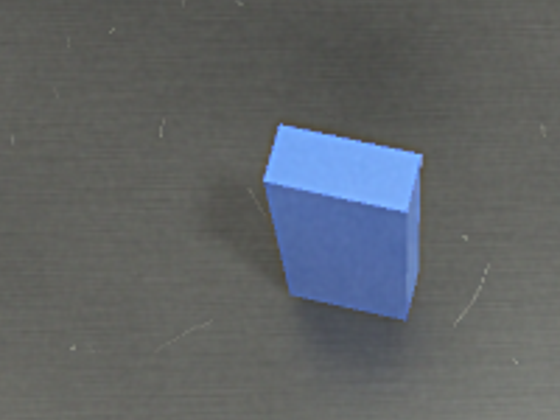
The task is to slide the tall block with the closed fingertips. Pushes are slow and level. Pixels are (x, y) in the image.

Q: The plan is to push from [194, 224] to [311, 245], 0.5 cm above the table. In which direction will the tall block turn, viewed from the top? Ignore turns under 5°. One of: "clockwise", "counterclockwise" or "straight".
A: clockwise
